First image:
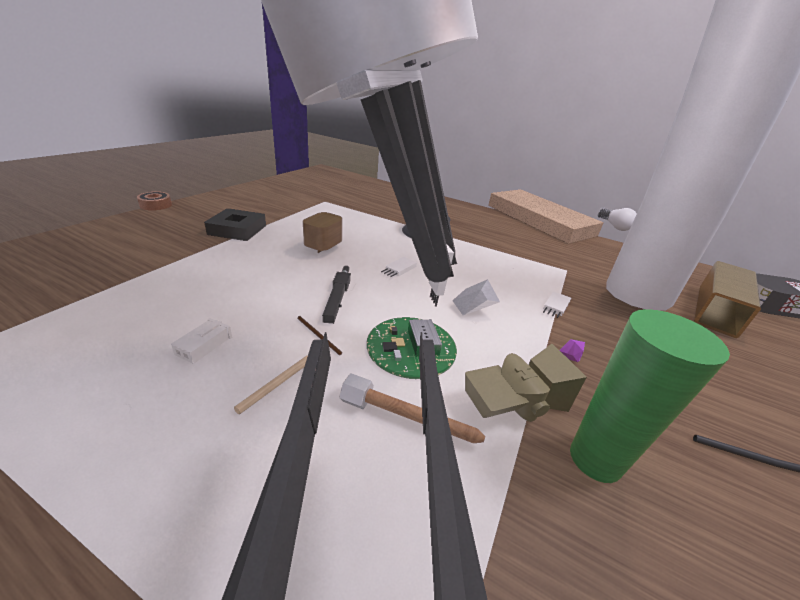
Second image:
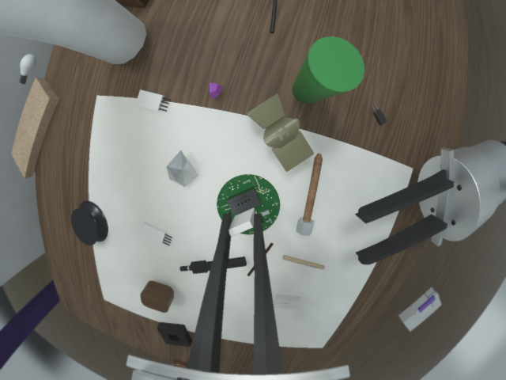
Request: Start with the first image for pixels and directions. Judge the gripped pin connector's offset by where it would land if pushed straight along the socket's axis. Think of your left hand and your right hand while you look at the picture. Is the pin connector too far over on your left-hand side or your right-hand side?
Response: It's too far over on the right-hand side.
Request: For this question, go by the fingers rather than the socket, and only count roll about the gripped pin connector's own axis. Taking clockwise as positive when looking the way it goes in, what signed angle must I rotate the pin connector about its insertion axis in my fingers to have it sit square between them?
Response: 26°
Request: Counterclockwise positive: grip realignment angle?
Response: -26°
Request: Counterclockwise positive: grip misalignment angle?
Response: +26°
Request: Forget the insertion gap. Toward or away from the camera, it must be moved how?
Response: Away from the camera
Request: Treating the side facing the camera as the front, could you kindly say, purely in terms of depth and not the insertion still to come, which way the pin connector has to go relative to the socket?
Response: Toward the back
